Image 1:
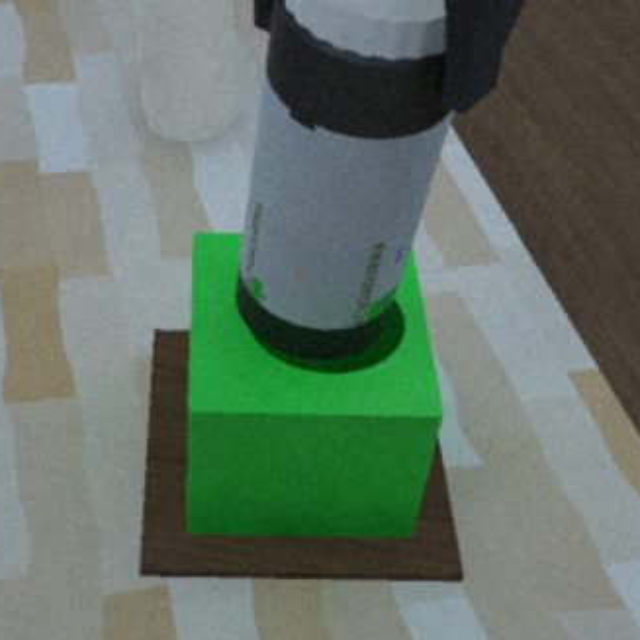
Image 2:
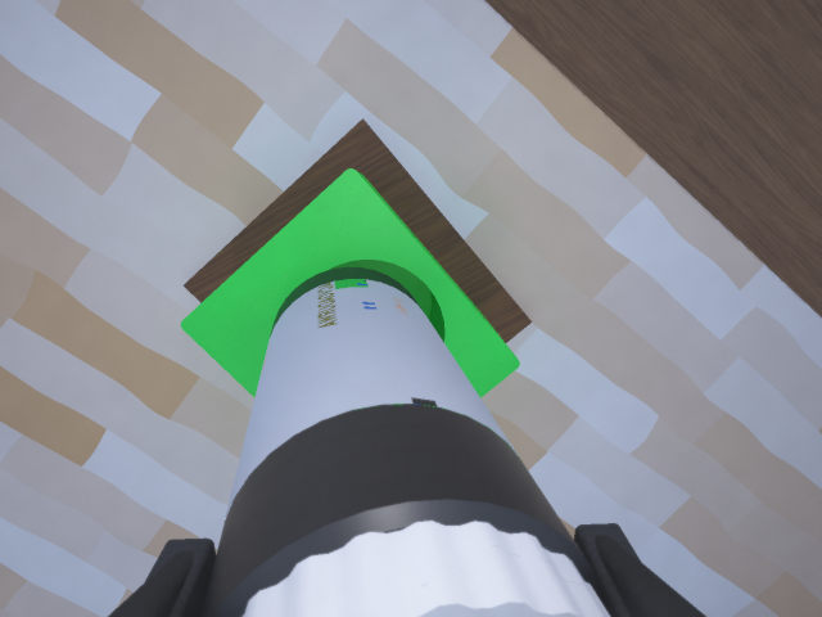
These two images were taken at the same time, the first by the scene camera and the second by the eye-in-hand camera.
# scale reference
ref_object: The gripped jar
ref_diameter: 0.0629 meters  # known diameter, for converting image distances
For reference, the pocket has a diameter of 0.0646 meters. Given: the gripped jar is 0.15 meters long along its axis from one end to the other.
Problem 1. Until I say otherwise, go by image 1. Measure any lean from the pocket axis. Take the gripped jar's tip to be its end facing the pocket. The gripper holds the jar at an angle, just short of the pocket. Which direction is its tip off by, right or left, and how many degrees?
Left, 4 degrees
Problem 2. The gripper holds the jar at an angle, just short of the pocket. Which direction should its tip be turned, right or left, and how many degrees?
Right, 4 degrees
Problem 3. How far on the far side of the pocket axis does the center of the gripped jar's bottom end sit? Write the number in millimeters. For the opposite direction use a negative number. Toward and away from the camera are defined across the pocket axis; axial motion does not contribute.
+3
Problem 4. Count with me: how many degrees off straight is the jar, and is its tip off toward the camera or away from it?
8 degrees, away from the camera.
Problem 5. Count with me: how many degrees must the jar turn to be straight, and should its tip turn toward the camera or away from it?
8 degrees, toward the camera.
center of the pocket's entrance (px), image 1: [325, 318]
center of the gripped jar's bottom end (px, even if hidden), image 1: [311, 302]
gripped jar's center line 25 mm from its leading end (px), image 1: [321, 259]
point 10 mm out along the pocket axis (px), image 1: [328, 299]
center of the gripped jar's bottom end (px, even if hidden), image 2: [350, 340]
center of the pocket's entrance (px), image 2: [368, 335]
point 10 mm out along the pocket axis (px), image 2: [368, 343]
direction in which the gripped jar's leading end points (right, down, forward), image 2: [-0.18, -0.31, 0.93]
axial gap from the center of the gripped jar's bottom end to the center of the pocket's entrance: 4 mm
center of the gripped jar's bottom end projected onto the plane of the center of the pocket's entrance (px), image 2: [351, 337]
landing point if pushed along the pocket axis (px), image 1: [310, 311]
